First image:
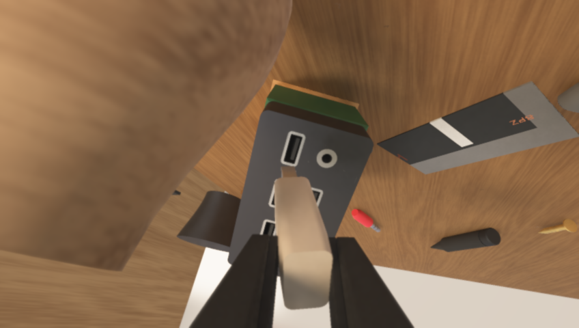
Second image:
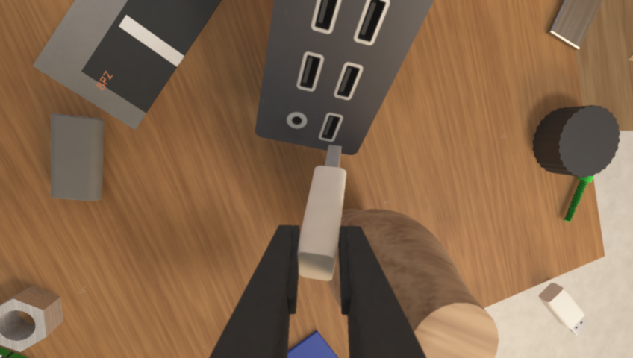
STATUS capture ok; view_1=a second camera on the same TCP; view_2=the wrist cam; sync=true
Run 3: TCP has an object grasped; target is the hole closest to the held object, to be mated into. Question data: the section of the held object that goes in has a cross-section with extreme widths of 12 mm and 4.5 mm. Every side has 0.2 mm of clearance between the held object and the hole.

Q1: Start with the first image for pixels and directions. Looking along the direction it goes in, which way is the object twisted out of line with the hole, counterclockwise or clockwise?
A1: It's twisted 15° counterclockwise out of line.
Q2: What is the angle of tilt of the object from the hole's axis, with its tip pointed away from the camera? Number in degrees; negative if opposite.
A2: +1
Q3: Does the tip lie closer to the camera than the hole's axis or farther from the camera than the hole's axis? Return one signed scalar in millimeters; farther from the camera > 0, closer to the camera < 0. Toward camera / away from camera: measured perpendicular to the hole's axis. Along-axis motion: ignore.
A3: +4
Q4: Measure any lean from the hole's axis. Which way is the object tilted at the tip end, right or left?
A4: Left
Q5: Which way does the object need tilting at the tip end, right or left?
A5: Right
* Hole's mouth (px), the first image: [292, 149]
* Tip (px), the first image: [287, 182]
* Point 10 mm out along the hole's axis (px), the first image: [291, 159]
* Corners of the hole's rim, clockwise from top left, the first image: [291, 133], [303, 136], [294, 164], [283, 161]
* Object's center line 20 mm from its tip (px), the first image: [294, 216]
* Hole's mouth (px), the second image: [330, 127]
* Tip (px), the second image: [334, 157]
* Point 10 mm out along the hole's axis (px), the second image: [331, 143]
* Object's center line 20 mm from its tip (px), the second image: [326, 201]
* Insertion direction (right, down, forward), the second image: [0.01, -0.74, 0.67]
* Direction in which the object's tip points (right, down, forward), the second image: [0.16, -0.74, 0.65]
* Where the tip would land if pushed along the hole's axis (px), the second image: [332, 120]
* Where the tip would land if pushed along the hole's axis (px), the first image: [291, 157]
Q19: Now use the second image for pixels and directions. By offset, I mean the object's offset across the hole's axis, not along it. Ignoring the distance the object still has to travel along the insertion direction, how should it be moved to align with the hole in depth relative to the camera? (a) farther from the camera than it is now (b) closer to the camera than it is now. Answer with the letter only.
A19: a
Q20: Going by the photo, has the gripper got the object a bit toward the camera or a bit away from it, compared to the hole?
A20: A bit toward the camera, 3 mm.
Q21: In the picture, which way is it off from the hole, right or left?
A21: right
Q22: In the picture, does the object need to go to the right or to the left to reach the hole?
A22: It needs to go to the left.
